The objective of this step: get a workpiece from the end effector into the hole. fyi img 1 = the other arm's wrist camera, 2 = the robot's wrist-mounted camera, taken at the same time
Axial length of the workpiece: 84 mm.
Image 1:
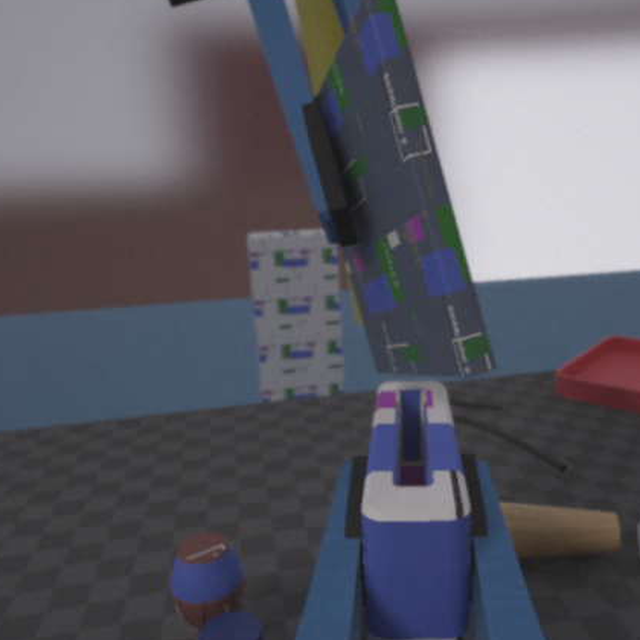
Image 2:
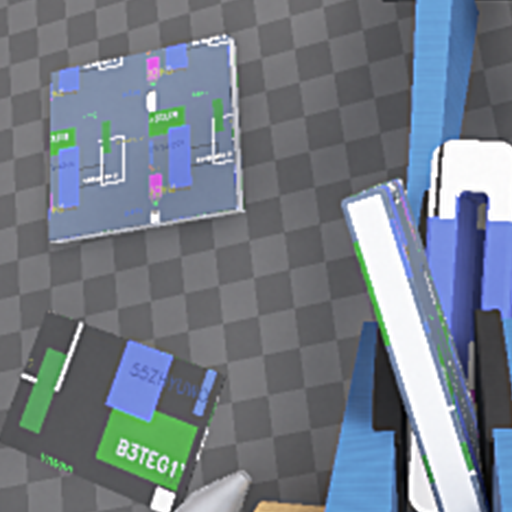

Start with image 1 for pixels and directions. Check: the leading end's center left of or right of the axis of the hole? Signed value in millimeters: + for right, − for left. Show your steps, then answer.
Leading end at (425, 371), hole at (411, 426)
Gap along the axis ≈ 16.6 mm
Pushed straight in, it lands at (426, 427)
Its miss has a component of 14.6 px right
Scale that way ≈ 3.54 px/mm
Offset = 14.6 / 3.54 = 4.1 mm
Final answer: 4.1
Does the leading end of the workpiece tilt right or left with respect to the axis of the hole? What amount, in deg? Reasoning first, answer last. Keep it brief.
Leading end at (425, 371)
50 mm back along its center line: (375, 193)
If it were straight, that would be at (423, 183)
The difference has a component of 48.8 px left
At about 3.81 px/mm, that's 48.8 / 3.81 = 12.8 mm
Its tail end leans asin(12.8 / 50) = 15° that way, so its leading end points right
Final answer: Right, 15°
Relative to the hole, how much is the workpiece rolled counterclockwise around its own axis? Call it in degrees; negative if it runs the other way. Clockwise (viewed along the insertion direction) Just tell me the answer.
21
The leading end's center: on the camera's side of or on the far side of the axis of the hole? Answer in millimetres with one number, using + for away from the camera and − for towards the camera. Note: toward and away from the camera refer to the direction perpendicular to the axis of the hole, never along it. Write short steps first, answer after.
Image 1: leading end at (425, 371), hole at (411, 426)
Image 2: leading end at (433, 327), hole at (463, 333)
Let g be the gap along the axis, d the offset away from image 1's camera, and s the offset to the right in image 1
s ≈ 4.1 mm
In image 1 it looks 15.1 mm out along the axis: 0.94 g + 0.35 d = 15.1
In image 2 it looks -1.6 mm across the axis (down is positive): 1.0 d - 0.1 s = -1.6
Solving: g = 16.5 mm, d = -1.2 mm
Final answer: -1.2
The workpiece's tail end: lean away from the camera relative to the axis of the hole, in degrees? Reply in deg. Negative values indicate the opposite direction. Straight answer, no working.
9
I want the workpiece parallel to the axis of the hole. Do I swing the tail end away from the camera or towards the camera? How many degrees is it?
Towards, 9°
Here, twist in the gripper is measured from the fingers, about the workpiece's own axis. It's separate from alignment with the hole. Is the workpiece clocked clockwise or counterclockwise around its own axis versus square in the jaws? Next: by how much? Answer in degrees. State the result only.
Counterclockwise, 16°
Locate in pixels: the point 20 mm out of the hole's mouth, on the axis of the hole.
(410, 358)
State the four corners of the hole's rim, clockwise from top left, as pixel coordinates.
(398, 387), (422, 387), (430, 485), (395, 485)
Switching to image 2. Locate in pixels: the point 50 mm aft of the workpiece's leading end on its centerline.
(434, 374)
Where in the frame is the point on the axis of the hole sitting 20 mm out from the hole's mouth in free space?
(446, 333)
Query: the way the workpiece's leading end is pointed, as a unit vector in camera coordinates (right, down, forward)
[0.01, 0.02, 1.00]
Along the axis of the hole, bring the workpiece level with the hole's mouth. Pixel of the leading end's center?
(448, 327)
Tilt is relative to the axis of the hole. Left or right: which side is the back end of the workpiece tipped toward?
Right
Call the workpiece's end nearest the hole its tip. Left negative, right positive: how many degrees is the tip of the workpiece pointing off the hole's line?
-14°
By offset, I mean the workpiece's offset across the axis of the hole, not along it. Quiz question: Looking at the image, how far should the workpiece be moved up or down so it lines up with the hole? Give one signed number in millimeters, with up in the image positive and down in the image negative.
-1.6 mm
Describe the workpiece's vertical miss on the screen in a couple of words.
Too far up
